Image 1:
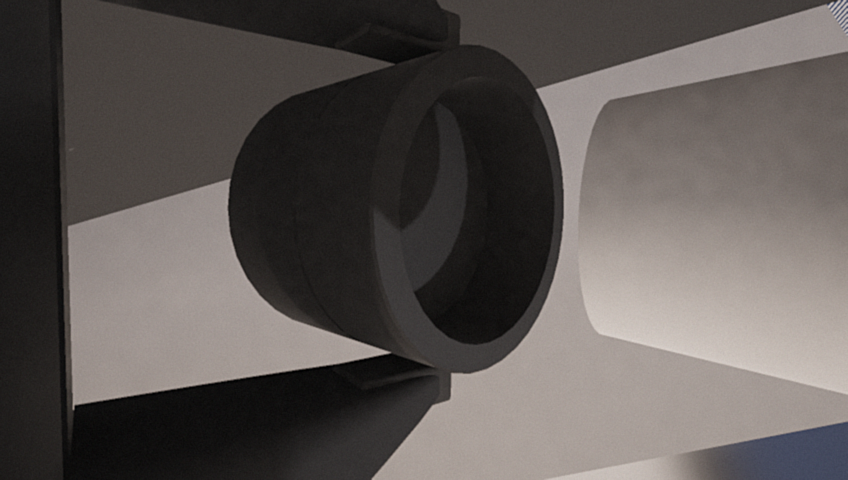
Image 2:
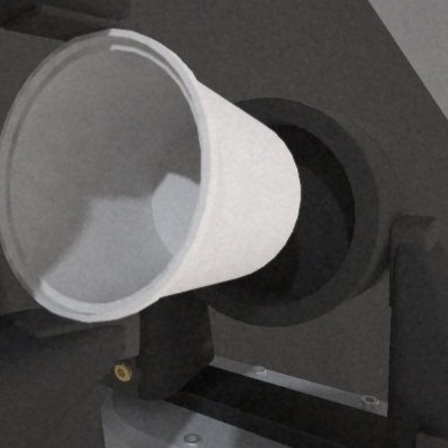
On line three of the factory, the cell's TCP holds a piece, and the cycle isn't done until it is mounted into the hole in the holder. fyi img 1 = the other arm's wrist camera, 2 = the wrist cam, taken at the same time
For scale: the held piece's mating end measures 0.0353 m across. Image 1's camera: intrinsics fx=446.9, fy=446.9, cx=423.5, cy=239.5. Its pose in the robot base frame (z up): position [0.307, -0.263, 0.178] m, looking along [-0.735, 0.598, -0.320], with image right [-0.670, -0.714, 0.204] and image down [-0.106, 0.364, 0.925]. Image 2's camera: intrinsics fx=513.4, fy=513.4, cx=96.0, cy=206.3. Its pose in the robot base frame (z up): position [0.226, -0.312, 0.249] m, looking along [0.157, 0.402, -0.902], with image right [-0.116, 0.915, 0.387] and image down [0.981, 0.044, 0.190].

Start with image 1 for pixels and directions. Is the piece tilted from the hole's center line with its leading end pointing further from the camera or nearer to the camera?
nearer

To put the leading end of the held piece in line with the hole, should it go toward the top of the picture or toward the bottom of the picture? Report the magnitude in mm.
up, 0.4 mm

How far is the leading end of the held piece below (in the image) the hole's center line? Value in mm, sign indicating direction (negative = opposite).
0.4

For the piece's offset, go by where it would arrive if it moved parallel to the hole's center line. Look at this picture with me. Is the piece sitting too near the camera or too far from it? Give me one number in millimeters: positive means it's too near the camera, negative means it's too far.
-4.5 mm

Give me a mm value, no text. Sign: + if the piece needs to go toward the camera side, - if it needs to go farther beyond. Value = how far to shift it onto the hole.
4.5
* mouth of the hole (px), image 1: (493, 213)
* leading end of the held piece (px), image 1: (615, 218)
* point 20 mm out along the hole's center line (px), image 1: (609, 215)
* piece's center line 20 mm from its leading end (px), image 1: (782, 222)
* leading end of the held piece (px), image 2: (217, 196)
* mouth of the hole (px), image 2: (254, 213)
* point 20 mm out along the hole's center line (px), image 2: (213, 217)
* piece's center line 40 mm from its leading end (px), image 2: (92, 176)
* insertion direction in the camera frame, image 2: [0.67, -0.04, 0.74]
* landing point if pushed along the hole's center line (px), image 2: (256, 194)
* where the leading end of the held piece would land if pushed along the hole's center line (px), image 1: (507, 216)

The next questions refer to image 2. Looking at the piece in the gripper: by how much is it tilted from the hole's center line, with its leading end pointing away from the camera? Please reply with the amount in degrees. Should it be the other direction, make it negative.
1
